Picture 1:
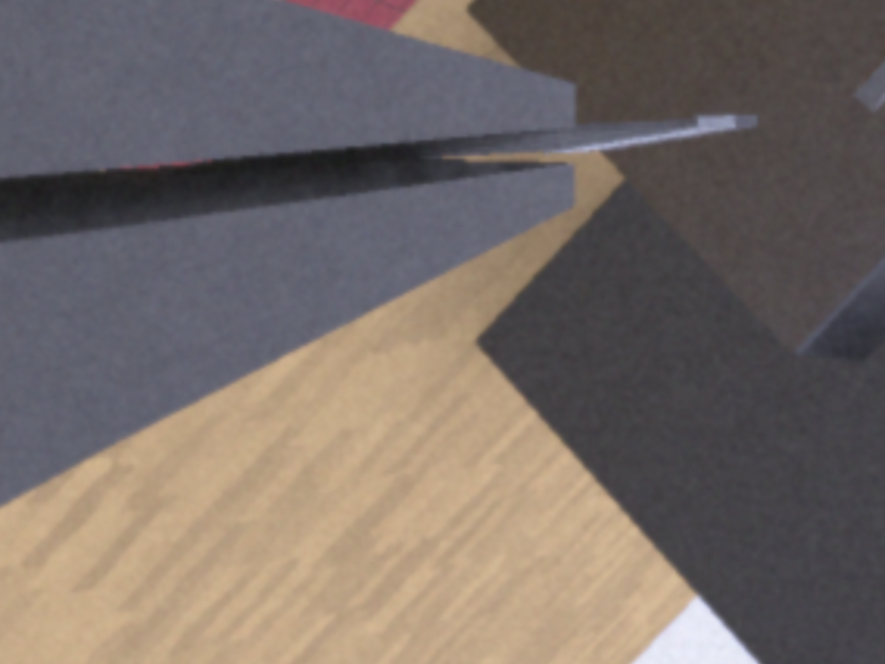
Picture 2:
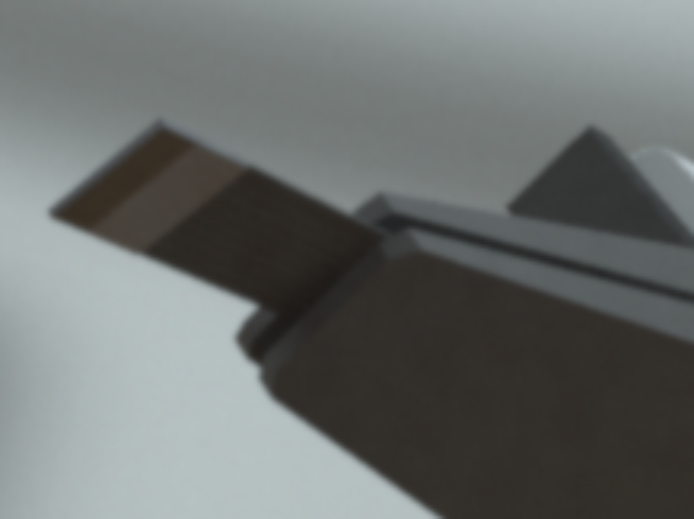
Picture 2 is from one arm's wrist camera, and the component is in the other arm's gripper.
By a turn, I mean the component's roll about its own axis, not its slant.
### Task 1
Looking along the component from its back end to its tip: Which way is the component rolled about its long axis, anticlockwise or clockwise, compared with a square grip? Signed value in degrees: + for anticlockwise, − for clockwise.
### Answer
9
